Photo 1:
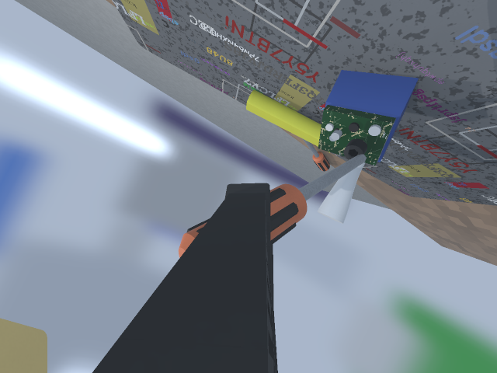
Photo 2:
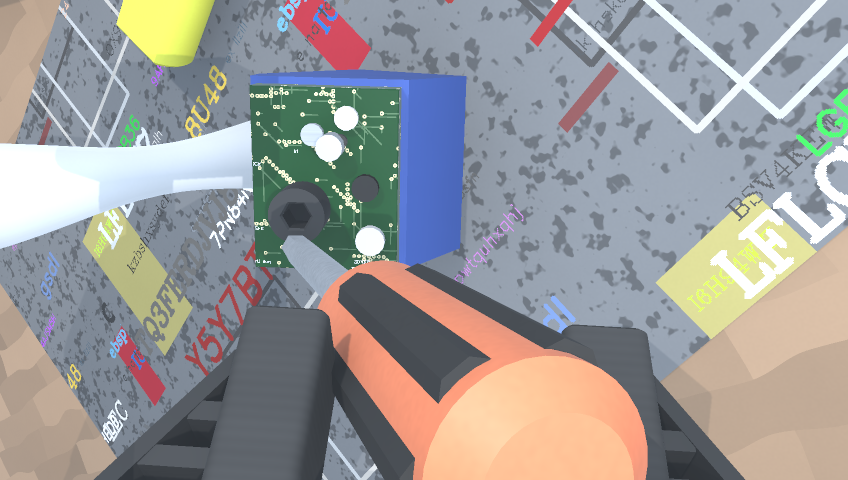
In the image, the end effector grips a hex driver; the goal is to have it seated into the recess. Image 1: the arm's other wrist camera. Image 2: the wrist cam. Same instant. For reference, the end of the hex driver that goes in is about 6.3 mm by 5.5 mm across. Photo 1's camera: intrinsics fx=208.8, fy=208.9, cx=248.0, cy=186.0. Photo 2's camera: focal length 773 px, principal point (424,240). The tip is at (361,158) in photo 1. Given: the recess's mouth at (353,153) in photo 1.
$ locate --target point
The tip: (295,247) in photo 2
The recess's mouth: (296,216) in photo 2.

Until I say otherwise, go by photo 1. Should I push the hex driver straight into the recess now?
No. Tilt the hex driver's back end 12 deg right and 18 deg farther from the camera, pivoting on its tip. Shift the hex driver 6 mm left and 1 mm farther from the camera. Then guide it straight in.
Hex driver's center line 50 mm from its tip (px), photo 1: (325,180)
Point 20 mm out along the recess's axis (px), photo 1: (342,170)
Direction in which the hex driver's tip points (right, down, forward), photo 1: [0.72, -0.32, 0.62]
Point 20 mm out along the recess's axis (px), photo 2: (275,239)
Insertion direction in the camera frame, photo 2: [0.05, -0.26, 0.96]
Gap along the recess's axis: 2 mm
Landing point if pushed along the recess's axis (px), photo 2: (297,244)
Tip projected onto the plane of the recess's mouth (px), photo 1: (363,156)
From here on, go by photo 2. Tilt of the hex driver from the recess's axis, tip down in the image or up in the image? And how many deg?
Down, 8 deg
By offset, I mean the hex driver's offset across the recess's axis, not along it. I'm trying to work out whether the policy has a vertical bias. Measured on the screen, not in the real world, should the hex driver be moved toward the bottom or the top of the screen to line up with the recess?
Top
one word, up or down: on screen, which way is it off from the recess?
down
